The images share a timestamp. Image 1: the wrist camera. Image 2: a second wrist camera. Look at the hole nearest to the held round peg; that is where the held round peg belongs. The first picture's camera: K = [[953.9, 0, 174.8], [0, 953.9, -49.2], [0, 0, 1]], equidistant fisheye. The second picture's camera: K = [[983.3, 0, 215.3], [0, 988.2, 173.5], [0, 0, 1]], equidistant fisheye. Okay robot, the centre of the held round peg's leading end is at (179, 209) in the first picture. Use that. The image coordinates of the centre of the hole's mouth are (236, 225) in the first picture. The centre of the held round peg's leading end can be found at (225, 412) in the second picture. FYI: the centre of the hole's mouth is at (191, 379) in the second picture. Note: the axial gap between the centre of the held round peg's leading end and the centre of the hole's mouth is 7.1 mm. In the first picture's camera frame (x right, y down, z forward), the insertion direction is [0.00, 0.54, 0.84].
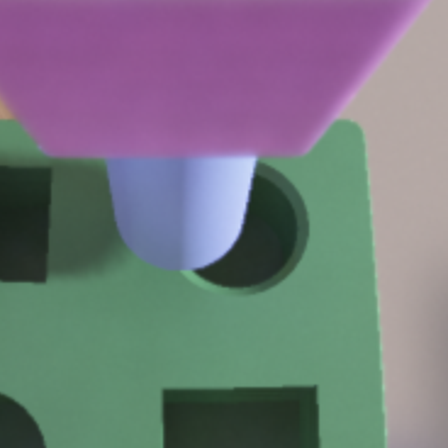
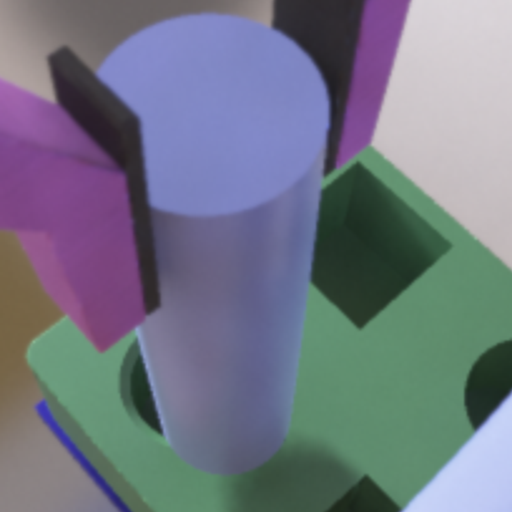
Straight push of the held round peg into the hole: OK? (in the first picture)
No. Tilt the held round peg's tail end 2° towards the camera, pivoting on its leading end. Shift the held round peg 11.1 mm right. Then push it straight in.
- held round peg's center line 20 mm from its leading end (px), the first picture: (180, 170)
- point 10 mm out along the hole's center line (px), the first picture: (239, 210)
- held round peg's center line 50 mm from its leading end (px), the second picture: (218, 300)
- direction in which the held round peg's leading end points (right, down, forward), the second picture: [0.03, 0.52, 0.85]
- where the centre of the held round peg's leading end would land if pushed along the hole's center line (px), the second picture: (225, 424)
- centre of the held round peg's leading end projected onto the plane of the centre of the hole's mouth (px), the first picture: (179, 220)
